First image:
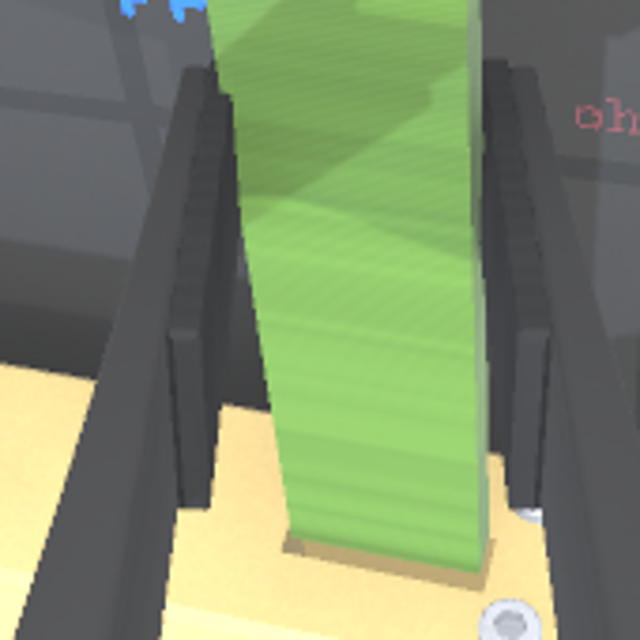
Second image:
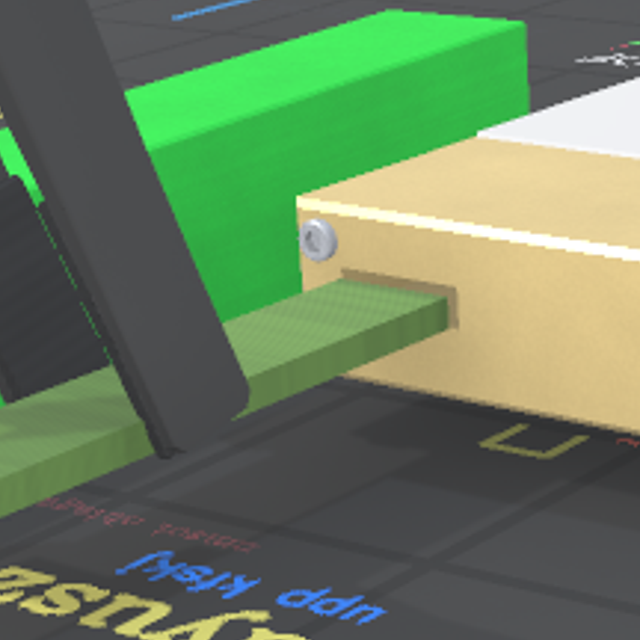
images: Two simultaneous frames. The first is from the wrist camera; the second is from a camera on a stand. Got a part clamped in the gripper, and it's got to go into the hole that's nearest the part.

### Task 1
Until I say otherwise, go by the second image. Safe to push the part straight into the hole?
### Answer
Yes. It's lined up and straight, so slide it straight in.
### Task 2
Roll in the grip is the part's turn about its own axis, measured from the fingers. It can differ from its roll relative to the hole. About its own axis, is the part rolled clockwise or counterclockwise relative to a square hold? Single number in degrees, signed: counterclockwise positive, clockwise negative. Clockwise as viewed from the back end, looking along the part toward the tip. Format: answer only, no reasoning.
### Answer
-15
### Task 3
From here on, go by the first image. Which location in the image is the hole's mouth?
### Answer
[388, 545]
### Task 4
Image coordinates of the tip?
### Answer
[390, 536]
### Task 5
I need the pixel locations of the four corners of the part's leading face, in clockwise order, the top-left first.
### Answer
[304, 499], [489, 534], [479, 575], [291, 538]
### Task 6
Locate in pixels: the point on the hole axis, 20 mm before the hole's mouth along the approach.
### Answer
[378, 430]
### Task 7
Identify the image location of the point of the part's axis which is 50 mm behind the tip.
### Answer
[361, 205]
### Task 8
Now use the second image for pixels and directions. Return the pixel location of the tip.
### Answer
[395, 303]
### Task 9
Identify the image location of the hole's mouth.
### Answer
[399, 298]
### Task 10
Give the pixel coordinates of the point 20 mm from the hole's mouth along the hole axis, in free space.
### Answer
[310, 333]
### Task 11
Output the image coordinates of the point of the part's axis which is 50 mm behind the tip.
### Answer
[159, 397]
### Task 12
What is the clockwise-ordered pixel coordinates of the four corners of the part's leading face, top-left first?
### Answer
[341, 278], [448, 296], [450, 328], [343, 309]
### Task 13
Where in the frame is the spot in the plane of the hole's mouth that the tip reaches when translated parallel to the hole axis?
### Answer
[398, 301]
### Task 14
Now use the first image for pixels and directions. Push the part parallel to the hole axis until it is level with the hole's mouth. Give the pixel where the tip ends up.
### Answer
[390, 541]
